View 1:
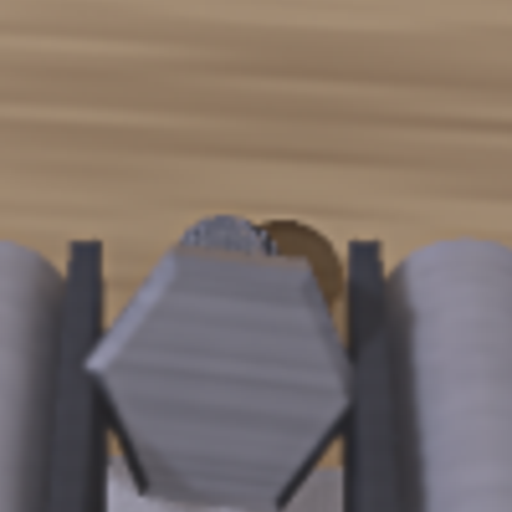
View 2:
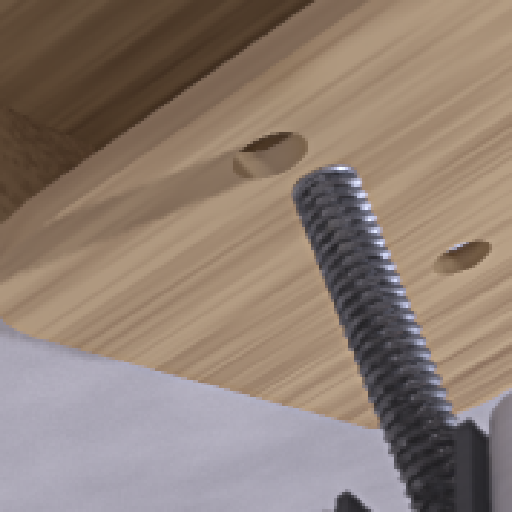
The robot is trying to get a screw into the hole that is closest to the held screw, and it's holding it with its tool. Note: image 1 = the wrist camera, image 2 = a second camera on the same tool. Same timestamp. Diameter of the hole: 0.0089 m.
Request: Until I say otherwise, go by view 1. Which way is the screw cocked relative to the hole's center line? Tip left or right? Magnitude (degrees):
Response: 0°
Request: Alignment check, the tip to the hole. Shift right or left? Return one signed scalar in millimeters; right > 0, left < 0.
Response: 4.2
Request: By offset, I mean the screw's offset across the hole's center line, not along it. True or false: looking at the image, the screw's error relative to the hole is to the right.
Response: False
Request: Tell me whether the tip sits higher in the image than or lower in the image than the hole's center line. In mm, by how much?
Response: Higher, 1.5 mm
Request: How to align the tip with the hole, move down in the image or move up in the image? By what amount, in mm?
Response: Down, 1.5 mm
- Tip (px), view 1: [225, 268]
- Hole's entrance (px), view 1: [282, 280]
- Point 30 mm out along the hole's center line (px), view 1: [293, 337]
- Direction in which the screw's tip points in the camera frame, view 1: [0.00, 0.01, 1.00]
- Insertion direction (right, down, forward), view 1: [0.00, 0.01, 1.00]
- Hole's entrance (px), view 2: [270, 156]
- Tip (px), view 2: [323, 183]
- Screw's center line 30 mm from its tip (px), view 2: [418, 422]
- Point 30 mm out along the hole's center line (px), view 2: [359, 389]
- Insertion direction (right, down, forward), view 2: [-0.36, -0.84, 0.40]
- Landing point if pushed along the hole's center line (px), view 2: [306, 139]
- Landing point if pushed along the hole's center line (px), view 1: [225, 259]
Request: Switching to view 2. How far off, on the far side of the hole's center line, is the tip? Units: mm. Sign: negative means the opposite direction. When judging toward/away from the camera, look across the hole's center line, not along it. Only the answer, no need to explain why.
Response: -0.6
